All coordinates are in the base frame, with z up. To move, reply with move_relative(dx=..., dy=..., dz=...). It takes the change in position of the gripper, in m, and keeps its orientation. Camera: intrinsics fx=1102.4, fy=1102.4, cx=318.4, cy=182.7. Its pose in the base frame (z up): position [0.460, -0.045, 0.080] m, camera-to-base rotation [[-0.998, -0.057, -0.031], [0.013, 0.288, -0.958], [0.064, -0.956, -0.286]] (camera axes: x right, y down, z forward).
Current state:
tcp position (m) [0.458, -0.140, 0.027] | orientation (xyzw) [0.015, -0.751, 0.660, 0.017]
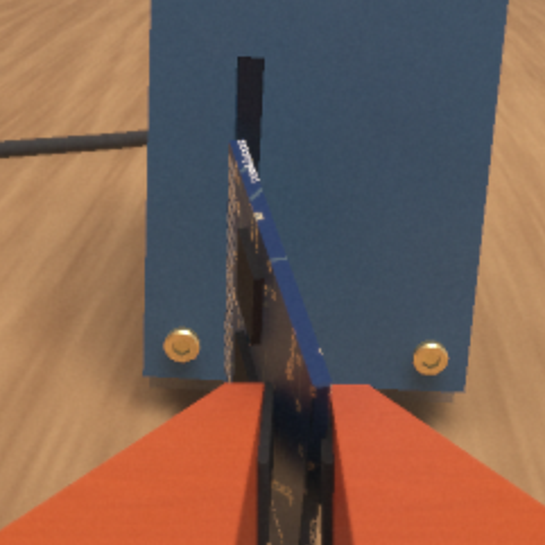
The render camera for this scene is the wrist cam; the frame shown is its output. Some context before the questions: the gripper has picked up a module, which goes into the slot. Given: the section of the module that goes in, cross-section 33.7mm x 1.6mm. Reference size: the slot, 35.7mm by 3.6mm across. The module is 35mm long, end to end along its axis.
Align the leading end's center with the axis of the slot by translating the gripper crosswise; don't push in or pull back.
move_relative(dx=0.000, dy=0.000, dz=0.001)
